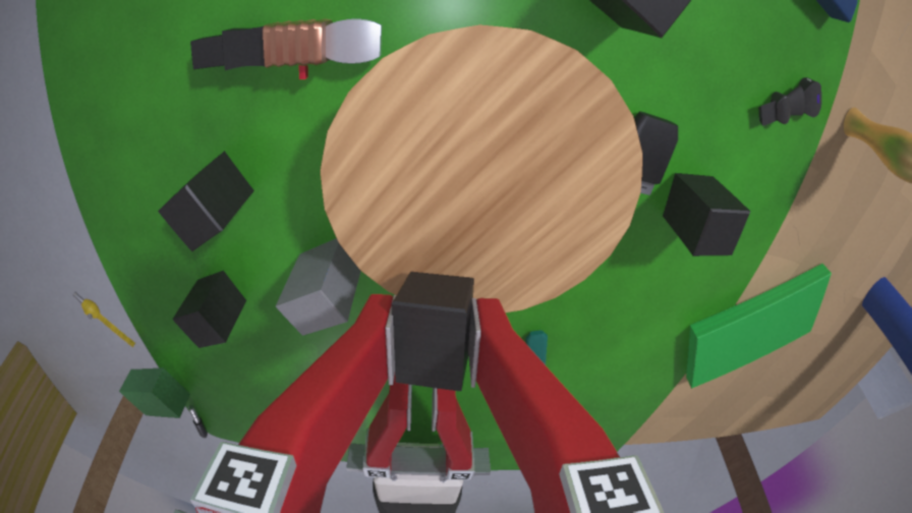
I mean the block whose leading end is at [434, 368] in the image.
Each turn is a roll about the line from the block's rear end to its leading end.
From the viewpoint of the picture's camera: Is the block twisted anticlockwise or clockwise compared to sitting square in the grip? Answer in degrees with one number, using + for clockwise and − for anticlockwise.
9.6
